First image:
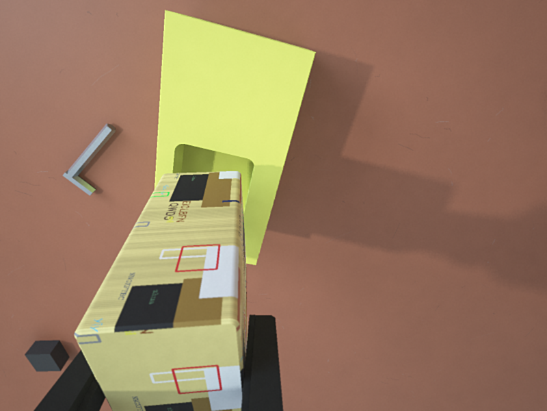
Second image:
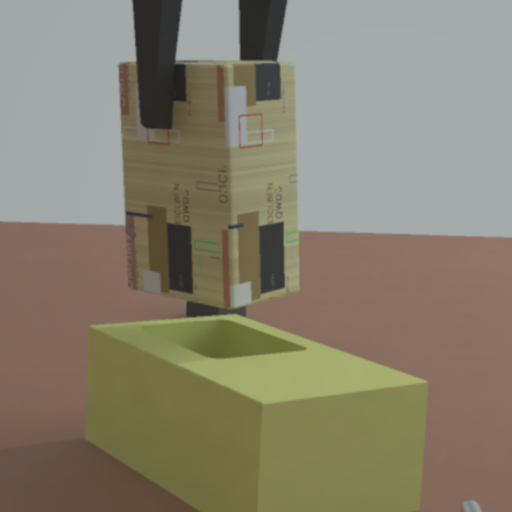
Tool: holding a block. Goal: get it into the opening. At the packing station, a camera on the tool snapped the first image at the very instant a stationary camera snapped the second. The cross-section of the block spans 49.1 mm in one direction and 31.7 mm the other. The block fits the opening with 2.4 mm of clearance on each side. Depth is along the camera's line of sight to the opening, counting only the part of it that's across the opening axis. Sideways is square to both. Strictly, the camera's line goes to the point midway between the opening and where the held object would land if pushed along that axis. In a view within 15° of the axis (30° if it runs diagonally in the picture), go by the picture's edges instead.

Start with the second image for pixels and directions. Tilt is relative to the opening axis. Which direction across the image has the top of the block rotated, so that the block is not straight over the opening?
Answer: Left
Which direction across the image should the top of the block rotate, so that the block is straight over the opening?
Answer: Right
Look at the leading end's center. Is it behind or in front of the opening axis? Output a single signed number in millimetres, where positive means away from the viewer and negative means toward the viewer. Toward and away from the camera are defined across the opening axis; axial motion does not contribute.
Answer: -1.1
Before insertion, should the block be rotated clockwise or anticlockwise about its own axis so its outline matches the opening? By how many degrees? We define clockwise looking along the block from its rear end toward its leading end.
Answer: 14° clockwise
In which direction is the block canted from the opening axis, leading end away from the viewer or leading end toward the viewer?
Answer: Away
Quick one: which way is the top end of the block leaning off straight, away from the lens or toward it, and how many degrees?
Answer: Toward the lens, 3°
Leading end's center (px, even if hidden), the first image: [208, 222]
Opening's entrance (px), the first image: [208, 202]
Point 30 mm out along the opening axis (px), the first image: [193, 238]
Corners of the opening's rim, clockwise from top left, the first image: [175, 141], [256, 160], [235, 252], [166, 238]
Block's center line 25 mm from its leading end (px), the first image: [201, 259]
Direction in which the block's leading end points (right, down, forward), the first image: [-0.09, -0.50, 0.86]
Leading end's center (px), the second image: [213, 290]
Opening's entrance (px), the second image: [220, 337]
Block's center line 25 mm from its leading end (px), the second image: [210, 214]
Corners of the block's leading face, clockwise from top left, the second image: [128, 288], [197, 273], [298, 291], [231, 309]
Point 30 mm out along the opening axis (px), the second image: [224, 247]
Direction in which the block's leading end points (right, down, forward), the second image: [0.01, 0.98, 0.17]
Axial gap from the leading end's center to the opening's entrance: 15.9 mm
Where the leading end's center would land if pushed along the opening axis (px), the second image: [211, 338]
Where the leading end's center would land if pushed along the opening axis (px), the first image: [214, 204]
